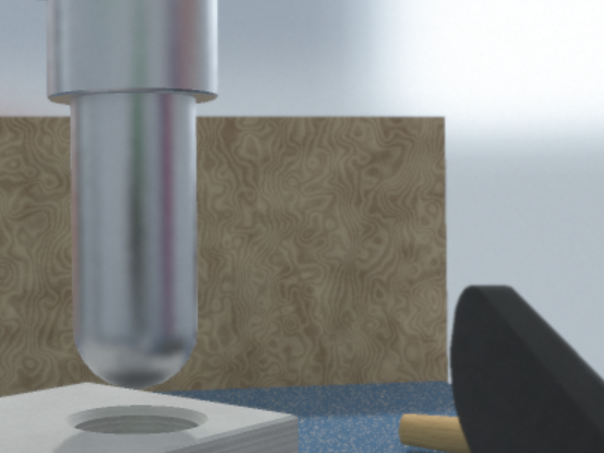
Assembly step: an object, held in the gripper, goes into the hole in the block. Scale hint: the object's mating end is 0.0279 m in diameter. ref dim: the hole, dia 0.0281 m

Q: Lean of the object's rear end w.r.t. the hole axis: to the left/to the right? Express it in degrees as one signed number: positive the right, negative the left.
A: 0

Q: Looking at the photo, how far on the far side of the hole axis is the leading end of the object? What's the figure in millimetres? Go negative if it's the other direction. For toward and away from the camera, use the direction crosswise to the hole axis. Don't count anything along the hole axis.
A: 0
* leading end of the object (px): (136, 386)
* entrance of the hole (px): (136, 418)
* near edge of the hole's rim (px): (136, 432)
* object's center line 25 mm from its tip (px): (134, 274)
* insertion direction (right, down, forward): [0.01, 1.00, 0.00]
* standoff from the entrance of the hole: 7 mm
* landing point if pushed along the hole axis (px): (136, 418)
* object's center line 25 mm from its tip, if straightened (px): (134, 274)
